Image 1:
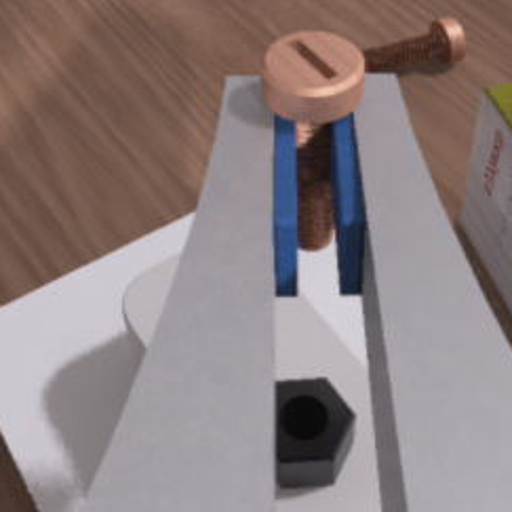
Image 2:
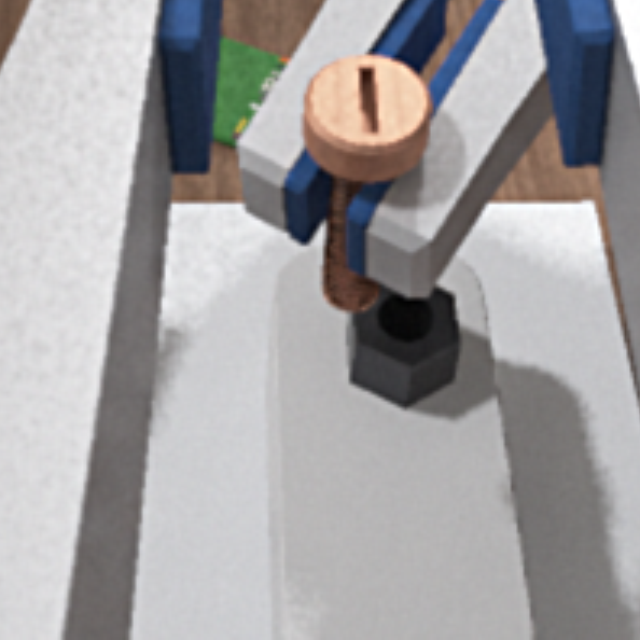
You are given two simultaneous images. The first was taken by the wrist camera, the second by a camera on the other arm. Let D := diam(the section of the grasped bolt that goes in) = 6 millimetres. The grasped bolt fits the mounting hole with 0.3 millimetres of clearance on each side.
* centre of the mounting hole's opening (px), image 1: [304, 417]
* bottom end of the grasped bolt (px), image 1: [310, 235]
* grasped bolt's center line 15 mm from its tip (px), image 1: [311, 150]
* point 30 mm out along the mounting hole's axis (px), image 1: [304, 279]
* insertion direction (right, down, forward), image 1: [0.00, 0.73, 0.69]
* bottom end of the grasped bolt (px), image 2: [350, 288]
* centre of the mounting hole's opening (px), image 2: [405, 317]
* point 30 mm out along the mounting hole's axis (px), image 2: [434, 141]
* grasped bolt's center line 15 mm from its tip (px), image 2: [359, 194]
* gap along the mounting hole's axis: 20.7 mm
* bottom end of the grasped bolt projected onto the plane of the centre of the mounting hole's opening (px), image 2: [335, 405]
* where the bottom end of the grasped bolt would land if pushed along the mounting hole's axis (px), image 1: [309, 327]
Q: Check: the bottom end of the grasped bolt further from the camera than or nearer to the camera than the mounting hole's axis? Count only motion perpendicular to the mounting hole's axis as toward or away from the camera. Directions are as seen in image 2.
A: nearer
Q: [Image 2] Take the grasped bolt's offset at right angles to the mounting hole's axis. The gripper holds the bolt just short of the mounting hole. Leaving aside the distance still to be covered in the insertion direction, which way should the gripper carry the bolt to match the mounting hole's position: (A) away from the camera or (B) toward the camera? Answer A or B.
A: A
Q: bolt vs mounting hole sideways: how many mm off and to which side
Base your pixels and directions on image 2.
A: 6.2 mm, left
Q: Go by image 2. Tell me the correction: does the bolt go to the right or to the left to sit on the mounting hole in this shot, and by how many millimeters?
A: To the right, 6.2 millimeters
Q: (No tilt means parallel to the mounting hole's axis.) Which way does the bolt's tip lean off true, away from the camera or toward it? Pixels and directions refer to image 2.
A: Away
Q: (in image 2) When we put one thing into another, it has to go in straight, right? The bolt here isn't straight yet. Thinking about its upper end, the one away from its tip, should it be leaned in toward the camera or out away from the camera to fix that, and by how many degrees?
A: Out away from the camera, 1.8 degrees.
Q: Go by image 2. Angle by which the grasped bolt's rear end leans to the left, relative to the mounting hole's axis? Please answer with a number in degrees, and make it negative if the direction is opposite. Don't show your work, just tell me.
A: 0.9
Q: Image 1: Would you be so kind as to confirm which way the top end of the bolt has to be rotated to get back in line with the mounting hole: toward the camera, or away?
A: Toward
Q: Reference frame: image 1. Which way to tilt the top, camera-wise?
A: Toward the camera.
